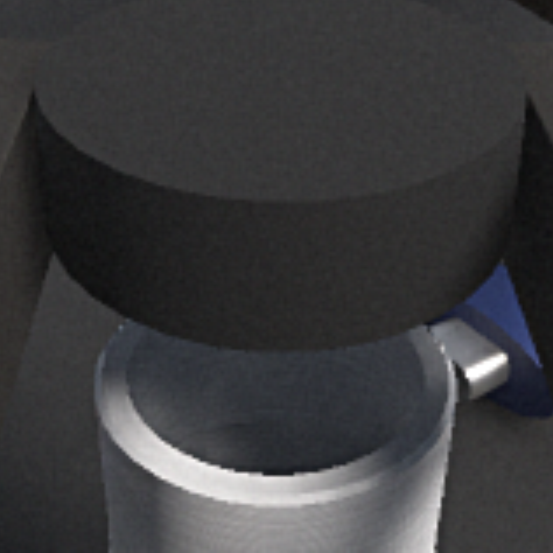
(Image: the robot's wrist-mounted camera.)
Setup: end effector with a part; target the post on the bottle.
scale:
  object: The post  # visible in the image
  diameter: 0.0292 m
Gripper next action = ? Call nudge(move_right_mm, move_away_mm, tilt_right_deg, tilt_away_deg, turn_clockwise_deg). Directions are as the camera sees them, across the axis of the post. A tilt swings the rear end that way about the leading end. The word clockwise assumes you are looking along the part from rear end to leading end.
nudge(0.0, 0.0, 0, 0, 0)
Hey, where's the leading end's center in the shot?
(278, 208)
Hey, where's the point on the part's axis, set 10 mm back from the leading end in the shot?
(280, 90)
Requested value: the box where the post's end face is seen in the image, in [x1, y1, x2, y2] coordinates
[100, 274, 449, 493]
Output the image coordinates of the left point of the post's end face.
(102, 364)
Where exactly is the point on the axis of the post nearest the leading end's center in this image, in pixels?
(278, 208)
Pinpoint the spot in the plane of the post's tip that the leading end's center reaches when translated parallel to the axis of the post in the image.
(275, 372)
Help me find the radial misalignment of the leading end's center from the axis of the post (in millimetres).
0.0 mm
